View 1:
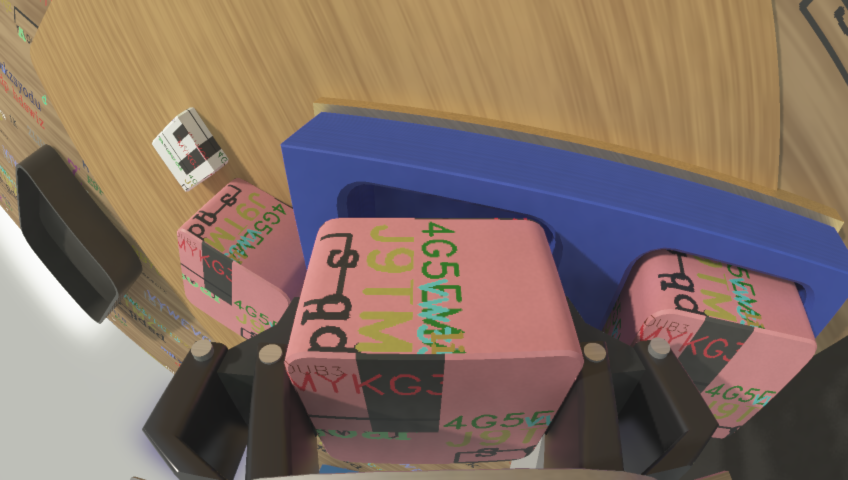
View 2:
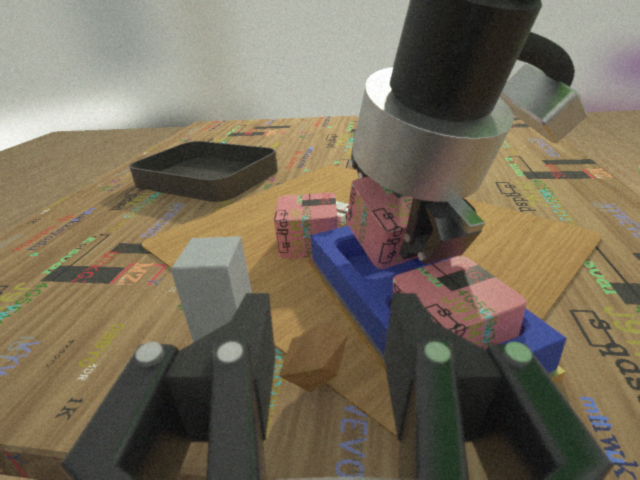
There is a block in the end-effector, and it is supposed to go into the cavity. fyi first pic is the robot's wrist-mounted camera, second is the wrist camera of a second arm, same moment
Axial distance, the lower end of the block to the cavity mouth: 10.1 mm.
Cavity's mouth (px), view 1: [440, 285]
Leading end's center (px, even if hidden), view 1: [430, 296]
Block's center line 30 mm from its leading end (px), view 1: [432, 402]
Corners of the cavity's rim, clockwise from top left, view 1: [340, 183], [561, 228], [519, 364], [359, 321]
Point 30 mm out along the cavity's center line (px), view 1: [403, 372]
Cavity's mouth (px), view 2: [384, 248]
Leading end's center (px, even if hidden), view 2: [392, 234]
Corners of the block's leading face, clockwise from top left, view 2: [345, 219], [404, 204], [442, 250], [377, 270]
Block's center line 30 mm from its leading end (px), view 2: [400, 202]
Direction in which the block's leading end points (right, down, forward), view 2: [-0.04, 0.68, 0.73]
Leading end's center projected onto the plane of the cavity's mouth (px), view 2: [391, 246]
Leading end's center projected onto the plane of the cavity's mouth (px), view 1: [441, 269]
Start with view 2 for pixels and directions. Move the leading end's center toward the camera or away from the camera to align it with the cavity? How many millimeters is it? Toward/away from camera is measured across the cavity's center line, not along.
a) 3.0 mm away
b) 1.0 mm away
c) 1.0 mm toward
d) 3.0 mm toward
d
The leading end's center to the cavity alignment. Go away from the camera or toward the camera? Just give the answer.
Toward
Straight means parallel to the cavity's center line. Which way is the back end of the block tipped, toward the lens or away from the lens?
Toward the lens
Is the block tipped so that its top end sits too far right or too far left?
right
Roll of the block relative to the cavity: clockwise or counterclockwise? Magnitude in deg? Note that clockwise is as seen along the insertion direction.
0 degrees
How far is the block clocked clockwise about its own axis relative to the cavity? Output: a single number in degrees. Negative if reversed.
0
